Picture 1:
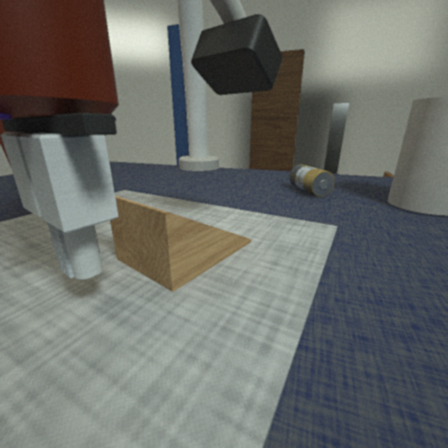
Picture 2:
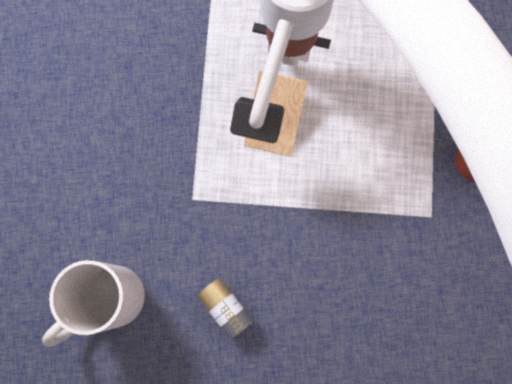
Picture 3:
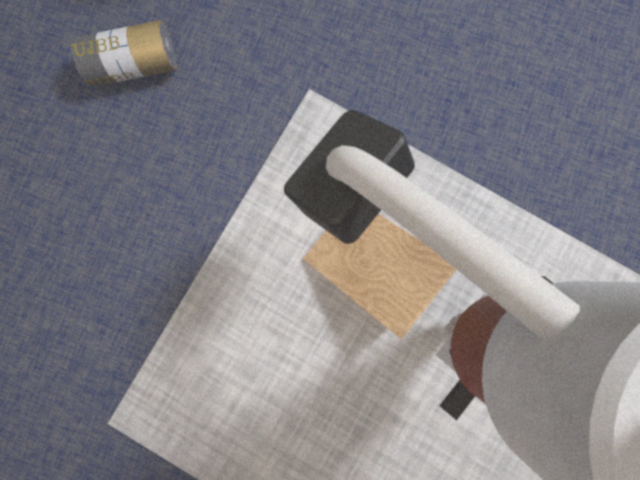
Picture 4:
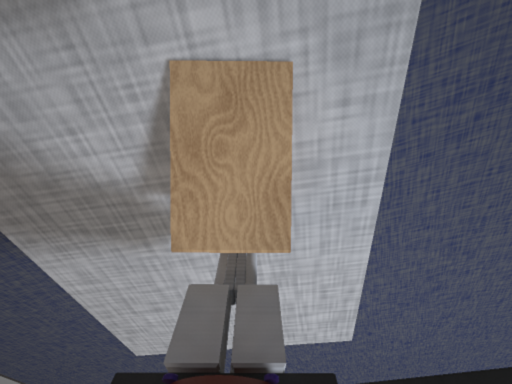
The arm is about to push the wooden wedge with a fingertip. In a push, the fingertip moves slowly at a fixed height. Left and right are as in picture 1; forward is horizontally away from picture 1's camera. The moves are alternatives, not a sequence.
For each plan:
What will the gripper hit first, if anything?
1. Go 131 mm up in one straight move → Nothing
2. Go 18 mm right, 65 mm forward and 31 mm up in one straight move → The wooden wedge
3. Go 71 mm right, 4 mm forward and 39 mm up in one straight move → The wooden wedge
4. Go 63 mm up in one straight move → Nothing
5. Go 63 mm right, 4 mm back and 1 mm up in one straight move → The wooden wedge
